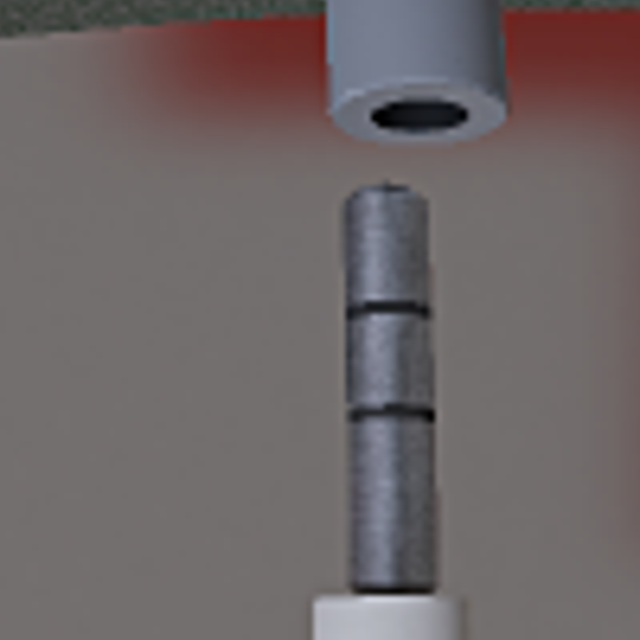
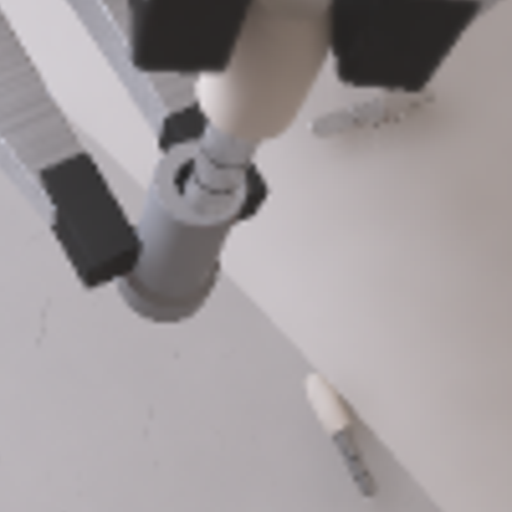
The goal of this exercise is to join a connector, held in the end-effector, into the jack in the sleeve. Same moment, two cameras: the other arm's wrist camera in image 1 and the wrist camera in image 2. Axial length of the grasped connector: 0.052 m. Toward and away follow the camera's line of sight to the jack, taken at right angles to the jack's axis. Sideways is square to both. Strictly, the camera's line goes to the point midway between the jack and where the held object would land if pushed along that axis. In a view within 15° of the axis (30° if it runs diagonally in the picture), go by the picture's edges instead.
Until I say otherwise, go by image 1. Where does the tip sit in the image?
x=384, y=193

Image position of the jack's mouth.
x=420, y=115

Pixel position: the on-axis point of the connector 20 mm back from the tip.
x=392, y=460

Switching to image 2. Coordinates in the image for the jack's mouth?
x=200, y=182

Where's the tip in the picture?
x=206, y=198

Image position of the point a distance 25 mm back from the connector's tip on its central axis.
x=240, y=115

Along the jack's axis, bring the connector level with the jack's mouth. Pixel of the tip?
x=201, y=211

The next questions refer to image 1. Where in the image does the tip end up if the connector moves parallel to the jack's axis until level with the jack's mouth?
x=381, y=132

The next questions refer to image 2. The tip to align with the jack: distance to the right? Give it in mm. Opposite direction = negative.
-2

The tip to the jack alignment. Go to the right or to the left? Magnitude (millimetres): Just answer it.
left, 2 mm

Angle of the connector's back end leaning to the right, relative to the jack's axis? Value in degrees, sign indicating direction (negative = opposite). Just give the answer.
0

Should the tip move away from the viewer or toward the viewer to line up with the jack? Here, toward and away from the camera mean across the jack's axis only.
away

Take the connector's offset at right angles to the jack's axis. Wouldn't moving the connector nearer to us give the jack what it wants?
No
